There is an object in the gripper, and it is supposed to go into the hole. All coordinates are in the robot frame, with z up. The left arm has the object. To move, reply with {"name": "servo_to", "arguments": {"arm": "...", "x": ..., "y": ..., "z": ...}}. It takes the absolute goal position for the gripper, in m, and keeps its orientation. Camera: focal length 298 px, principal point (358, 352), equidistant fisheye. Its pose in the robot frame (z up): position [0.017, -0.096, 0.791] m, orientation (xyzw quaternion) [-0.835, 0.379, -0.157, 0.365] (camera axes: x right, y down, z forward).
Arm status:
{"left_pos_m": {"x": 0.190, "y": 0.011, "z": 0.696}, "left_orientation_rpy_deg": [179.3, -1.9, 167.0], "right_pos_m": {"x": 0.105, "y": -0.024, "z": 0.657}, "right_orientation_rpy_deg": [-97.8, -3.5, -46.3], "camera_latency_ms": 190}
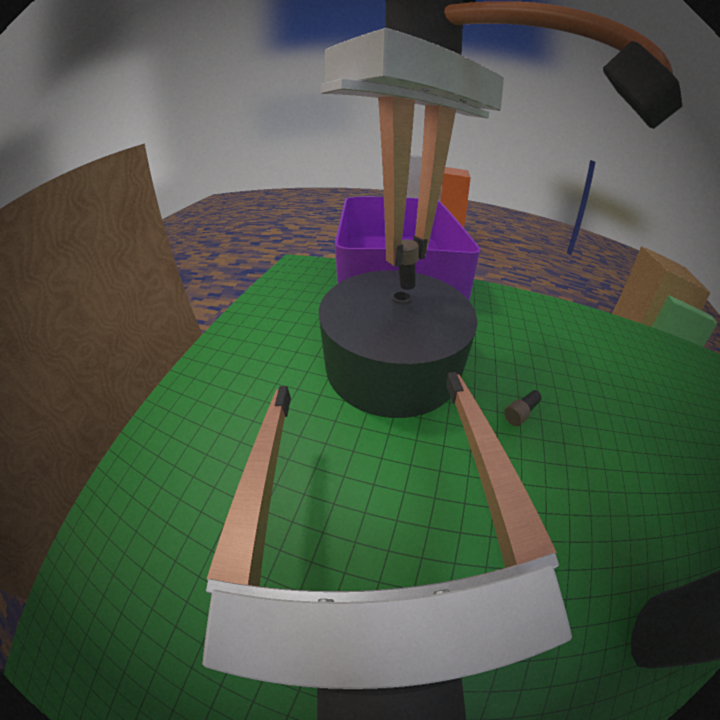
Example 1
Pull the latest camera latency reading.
190 ms
